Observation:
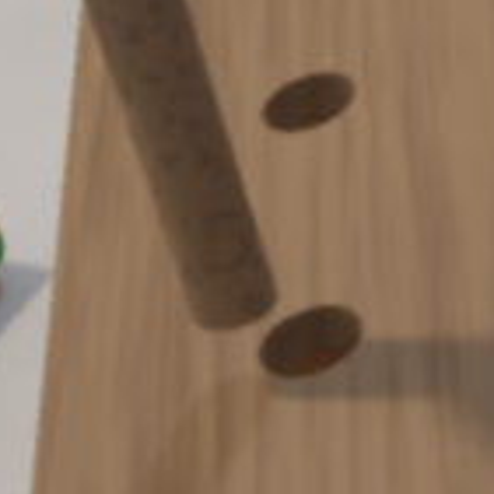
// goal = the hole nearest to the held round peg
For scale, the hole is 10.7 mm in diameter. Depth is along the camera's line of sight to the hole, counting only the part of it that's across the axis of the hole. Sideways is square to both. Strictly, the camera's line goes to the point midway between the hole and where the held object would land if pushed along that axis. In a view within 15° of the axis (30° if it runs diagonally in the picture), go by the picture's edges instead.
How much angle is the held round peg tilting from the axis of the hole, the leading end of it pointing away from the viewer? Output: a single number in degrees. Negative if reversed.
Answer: -2.8
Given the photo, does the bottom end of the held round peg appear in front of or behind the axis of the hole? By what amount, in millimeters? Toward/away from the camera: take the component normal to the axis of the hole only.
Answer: 0.4 mm in front
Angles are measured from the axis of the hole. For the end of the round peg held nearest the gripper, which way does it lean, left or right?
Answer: right
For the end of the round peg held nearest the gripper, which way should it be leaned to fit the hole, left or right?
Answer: left
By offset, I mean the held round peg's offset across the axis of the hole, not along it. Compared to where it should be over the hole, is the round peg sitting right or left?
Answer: left
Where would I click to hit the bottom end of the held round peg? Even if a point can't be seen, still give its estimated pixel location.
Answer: [234, 304]
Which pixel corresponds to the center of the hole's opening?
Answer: [310, 340]
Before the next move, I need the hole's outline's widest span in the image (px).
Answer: 110
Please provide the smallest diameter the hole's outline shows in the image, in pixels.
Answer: 64
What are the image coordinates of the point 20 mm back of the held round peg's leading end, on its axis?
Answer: [176, 126]
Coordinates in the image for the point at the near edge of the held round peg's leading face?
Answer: [244, 327]
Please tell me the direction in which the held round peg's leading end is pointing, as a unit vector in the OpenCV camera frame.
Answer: [0.16, 0.79, 0.59]
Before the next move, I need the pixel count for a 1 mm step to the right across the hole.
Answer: 10.4
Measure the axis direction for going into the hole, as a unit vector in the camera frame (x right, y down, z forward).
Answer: [0.23, 0.73, 0.65]
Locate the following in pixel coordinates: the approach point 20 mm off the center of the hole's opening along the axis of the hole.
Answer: [241, 179]
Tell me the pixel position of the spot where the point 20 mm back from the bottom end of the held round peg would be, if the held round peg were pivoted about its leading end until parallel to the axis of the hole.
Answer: [159, 138]
